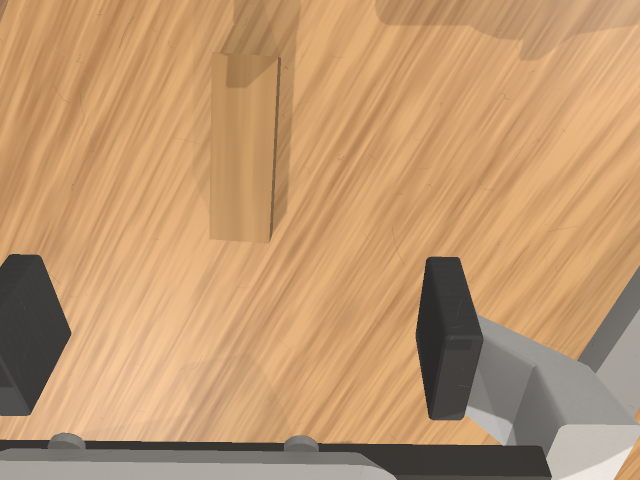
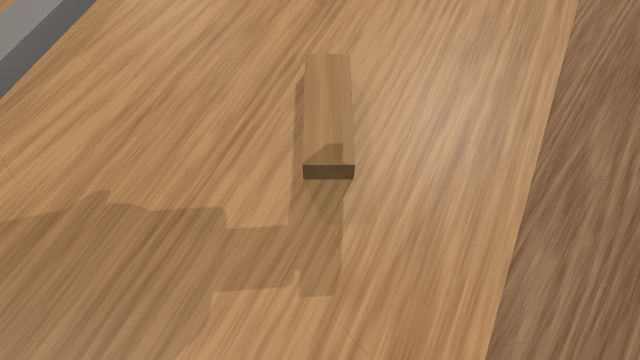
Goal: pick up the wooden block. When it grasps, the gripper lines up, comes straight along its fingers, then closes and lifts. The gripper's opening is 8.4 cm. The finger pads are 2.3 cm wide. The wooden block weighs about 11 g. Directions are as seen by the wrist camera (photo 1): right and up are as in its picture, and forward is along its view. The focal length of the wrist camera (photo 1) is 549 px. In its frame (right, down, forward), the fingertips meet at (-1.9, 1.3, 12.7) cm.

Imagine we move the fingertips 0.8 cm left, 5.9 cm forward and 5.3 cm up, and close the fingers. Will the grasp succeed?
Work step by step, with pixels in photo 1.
Open fingertips: (116, 121) and (363, 121)
Their height above the table: 1.9 cm
Way in: clear.
Between the pads: nothing. They close 0.3 cm short of it.
Answer: No

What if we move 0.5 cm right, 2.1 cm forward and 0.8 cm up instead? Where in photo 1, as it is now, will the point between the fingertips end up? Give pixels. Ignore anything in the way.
(266, 261)

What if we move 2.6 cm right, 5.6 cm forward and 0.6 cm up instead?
(341, 261)

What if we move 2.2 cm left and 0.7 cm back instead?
(131, 300)
